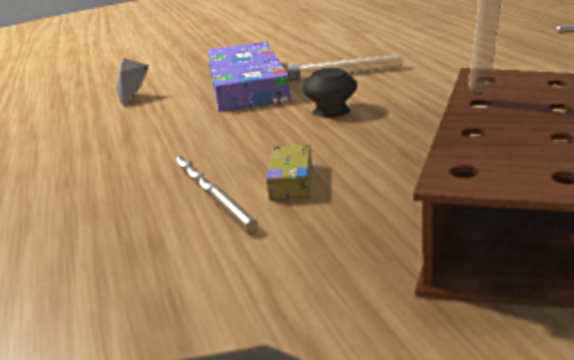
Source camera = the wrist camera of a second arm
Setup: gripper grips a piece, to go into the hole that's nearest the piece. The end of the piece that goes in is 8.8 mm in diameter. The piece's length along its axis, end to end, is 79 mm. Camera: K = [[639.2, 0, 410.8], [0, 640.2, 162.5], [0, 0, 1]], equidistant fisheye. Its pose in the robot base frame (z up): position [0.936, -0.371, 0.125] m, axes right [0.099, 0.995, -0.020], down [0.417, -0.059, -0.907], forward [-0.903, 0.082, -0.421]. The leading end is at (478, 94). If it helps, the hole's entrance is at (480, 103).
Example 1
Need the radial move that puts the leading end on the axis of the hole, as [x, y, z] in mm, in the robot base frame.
[2.9, 0.5, 0.0]

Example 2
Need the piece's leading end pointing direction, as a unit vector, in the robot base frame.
[-0.05, -0.10, -0.99]

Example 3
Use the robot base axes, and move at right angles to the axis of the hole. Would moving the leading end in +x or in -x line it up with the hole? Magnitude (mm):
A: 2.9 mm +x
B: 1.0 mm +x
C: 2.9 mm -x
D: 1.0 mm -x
A

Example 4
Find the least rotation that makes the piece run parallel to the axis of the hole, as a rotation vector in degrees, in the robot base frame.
[6, -3, 0]

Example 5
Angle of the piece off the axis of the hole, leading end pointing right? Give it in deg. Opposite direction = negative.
-6

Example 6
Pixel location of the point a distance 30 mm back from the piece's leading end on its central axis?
(487, 23)

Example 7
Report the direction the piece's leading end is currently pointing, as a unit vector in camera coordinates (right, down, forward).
[-0.08, 0.89, 0.45]

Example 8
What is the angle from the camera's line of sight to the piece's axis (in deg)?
70°

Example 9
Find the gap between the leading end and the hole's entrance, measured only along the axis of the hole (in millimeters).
3.1 mm

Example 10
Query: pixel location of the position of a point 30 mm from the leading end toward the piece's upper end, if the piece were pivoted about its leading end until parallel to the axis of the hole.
(479, 22)

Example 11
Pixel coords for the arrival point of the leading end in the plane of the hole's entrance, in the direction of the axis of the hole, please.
(478, 101)
